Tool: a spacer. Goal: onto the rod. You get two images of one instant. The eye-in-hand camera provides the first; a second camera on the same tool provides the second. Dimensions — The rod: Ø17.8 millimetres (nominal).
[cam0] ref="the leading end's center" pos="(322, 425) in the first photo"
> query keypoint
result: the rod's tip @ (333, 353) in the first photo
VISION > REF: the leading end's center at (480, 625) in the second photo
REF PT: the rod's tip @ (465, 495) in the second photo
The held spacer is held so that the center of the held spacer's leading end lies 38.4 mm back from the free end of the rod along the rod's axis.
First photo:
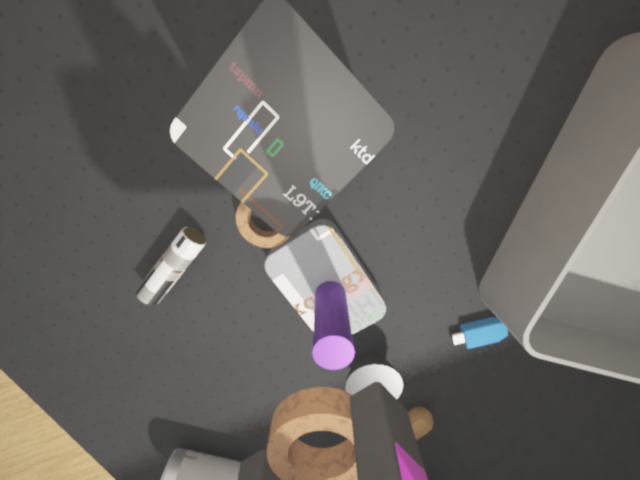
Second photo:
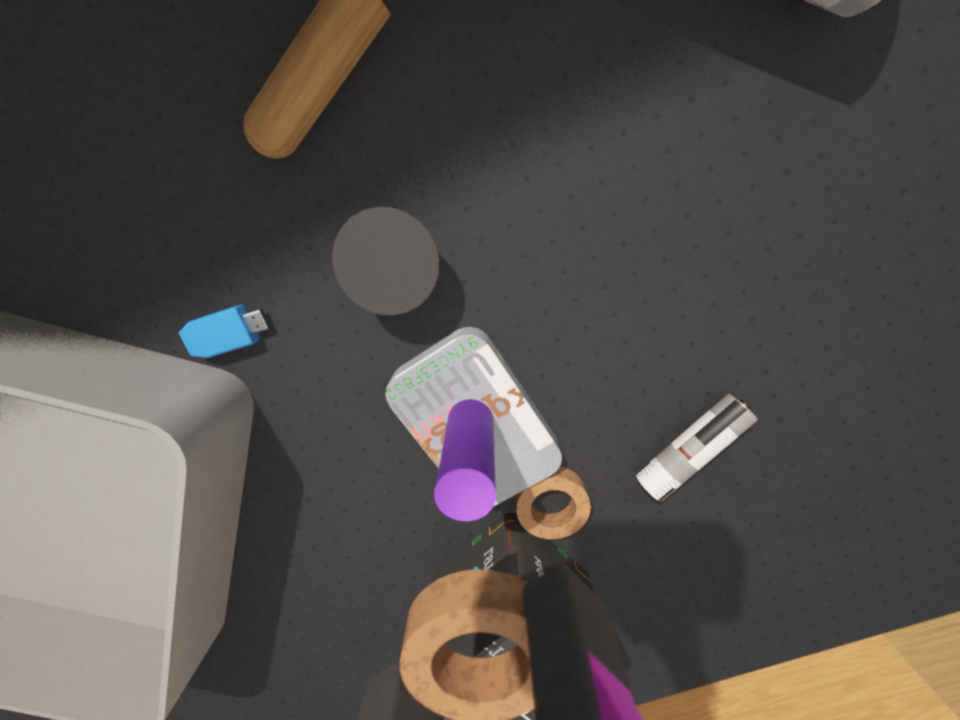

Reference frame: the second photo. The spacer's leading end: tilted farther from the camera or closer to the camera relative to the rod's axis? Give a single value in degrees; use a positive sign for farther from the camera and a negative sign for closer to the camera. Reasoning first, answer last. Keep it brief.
If it were straight, the spacer would be seen about 49° from end-on
It's seen about 50° from end-on
Its back end leans 50 - 49 = 1° farther from the camera, so its leading end points closer to the camera
Answer: -1
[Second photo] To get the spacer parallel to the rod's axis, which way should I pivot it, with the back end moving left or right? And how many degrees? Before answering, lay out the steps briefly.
Leading end at (480, 625)
10 mm back along its center line: (480, 671)
If it were straight, that would be at (480, 671)
The difference has a component of 0.3 px right
At about 5.2 px/mm, that's 0.3 / 5.2 = 0.1 mm
Its back end leans asin(0.1 / 10) = 1° that way, so its leading end points left
Answer: 1° left
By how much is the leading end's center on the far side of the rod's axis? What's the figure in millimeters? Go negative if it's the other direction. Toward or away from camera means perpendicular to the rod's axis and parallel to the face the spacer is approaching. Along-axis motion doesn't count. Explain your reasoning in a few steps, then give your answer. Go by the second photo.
The second photo: leading end at (480, 625), rod at (465, 495)
The first photo: leading end at (322, 425), rod at (333, 353)
Let g be the gap along the axis, d the offset away from the second photo's camera, and s the offset to the right in the second photo
s ≈ 5.2 mm
In the second photo it looks 26.3 mm out along the axis: 0.58 g + 0.81 d - 0.03 s = 26.3
In the first photo it looks 20.9 mm out along the axis: 0.65 g - 0.76 d - 0.07 s = 20.9
Solving: g = 38.6 mm, d = 5.0 mm
Answer: 5.0
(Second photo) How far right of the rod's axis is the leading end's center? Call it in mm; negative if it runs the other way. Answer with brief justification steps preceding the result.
Leading end at (480, 625), rod at (465, 495)
Gap along the axis ≈ 38.4 mm
Pushed straight on, it lands at (482, 510)
Its miss has a component of 17.8 px right
Scale that way ≈ 3.45 px/mm
Offset = 17.8 / 3.45 = 5.2 mm
Answer: 5.2
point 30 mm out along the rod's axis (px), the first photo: (336, 414)
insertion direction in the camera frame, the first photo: [0.00, -0.36, 0.93]
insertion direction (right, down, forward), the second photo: [0.01, -0.33, 0.94]
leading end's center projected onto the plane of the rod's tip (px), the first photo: (321, 343)
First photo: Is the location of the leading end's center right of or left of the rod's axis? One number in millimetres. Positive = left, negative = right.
4.8
